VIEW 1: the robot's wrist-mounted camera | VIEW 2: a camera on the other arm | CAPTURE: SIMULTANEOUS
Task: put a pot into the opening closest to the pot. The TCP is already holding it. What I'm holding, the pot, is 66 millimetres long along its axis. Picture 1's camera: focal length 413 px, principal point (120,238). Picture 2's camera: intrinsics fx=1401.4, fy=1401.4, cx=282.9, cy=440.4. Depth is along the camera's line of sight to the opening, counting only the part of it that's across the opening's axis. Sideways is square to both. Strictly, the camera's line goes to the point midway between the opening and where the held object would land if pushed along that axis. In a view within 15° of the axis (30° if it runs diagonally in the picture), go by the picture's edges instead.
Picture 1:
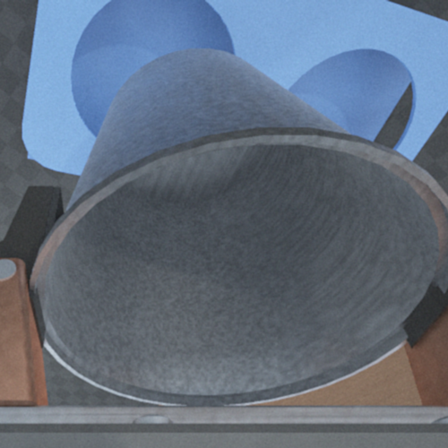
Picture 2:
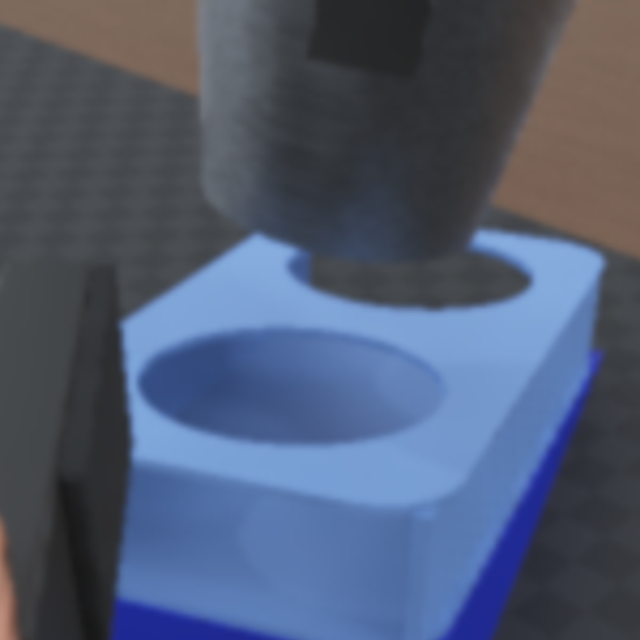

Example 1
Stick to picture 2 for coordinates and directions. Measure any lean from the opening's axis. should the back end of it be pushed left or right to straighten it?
left
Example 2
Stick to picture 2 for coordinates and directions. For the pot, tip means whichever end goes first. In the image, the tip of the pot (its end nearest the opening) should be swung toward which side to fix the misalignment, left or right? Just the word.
right
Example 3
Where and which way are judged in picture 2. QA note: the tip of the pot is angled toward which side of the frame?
Left
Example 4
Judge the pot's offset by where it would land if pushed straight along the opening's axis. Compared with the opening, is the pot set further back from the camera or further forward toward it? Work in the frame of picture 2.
Further back
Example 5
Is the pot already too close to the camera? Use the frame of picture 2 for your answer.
No
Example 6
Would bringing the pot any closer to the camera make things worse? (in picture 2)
No
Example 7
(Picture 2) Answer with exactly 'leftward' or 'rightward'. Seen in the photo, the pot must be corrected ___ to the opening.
leftward
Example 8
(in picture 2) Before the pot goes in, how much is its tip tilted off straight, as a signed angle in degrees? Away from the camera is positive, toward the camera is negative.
+6°
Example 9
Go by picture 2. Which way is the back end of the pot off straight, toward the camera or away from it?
Toward the camera, by 6°.
